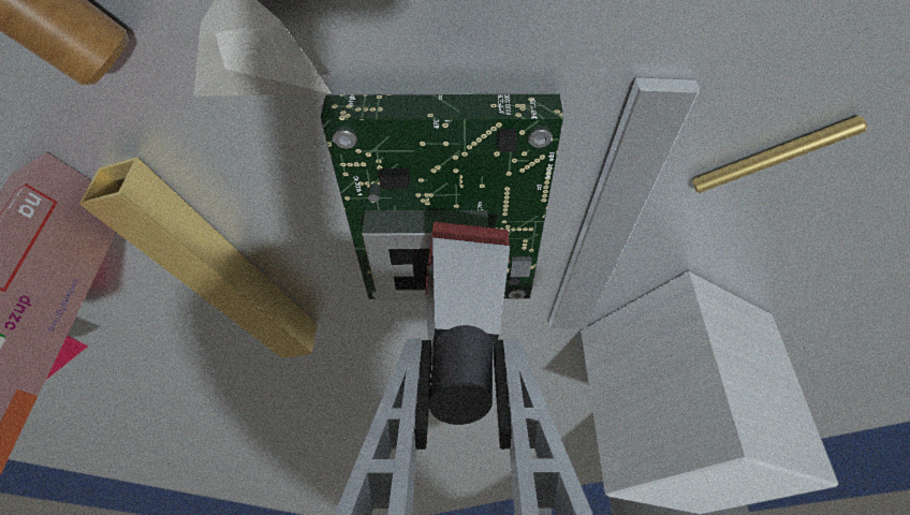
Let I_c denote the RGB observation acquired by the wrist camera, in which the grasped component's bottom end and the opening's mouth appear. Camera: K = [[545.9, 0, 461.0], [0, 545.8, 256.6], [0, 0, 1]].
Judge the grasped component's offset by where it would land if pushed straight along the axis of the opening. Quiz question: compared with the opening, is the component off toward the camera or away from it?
Toward it
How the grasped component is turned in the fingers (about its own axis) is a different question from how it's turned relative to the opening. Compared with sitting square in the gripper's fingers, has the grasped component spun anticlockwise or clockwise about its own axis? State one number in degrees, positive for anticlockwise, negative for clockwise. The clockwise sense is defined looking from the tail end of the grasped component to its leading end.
-7.4
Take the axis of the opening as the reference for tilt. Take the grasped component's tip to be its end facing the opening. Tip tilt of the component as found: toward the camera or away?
As found, the tip is tilted 2.2° away from the camera.
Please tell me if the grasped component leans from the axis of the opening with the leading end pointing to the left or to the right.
right
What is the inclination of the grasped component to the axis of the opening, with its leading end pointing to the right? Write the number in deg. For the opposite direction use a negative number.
2.2
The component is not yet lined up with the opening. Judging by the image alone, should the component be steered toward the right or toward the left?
Toward the left
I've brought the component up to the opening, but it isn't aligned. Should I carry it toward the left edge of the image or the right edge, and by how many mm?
The left edge, 12 mm
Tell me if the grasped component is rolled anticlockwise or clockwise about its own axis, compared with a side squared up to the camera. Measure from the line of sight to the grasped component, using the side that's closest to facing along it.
clockwise
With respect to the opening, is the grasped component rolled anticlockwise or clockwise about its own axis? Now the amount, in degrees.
7.4 deg clockwise
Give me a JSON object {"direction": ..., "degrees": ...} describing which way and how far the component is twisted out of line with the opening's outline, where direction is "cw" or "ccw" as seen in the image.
{"direction": "cw", "degrees": 7.4}
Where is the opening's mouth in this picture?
(428, 270)
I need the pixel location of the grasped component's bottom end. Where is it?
(466, 248)
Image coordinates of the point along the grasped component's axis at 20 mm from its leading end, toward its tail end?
(464, 303)
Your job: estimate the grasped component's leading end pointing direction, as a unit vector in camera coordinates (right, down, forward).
[0.03, -0.78, 0.62]
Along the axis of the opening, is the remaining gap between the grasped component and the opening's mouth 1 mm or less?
yes
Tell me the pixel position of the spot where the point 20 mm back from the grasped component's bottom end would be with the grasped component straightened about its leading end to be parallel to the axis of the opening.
(466, 305)
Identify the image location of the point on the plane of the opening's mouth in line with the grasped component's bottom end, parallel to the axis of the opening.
(466, 245)
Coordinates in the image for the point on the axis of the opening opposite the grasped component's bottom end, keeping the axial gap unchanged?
(428, 272)
